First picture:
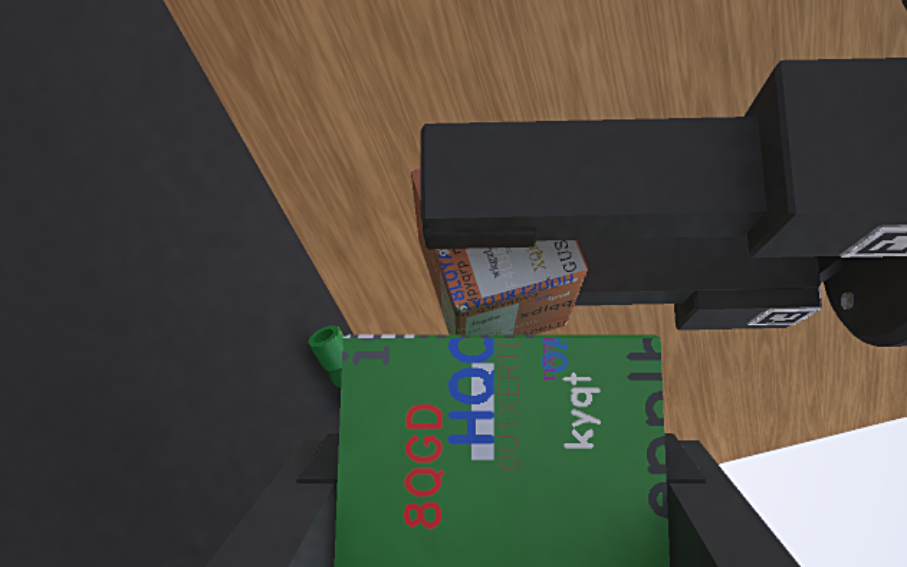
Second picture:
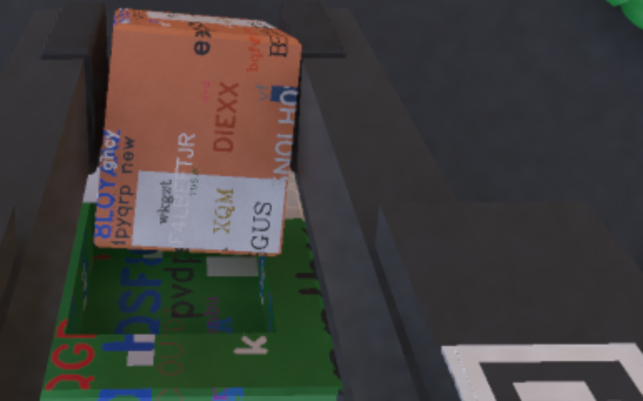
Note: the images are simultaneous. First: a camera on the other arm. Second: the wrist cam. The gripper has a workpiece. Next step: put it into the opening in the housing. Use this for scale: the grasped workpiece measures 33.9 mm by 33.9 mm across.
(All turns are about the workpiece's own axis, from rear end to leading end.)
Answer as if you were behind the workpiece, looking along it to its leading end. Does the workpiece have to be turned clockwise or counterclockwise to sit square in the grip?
clockwise
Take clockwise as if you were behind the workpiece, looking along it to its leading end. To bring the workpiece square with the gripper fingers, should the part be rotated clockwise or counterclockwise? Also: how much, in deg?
clockwise, 5°
